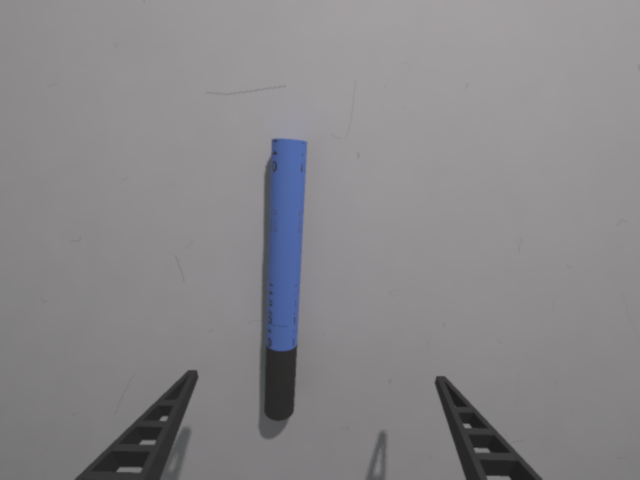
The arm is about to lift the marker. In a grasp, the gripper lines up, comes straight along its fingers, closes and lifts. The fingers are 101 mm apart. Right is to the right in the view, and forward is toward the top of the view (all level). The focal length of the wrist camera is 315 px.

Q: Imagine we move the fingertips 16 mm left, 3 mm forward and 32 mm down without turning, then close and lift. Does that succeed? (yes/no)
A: yes

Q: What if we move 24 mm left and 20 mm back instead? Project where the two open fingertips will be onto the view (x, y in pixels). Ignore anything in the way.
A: (146, 414) and (377, 419)

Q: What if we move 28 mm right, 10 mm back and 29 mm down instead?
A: (274, 355) and (468, 360)

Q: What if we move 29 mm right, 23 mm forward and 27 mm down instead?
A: (272, 297) and (477, 302)
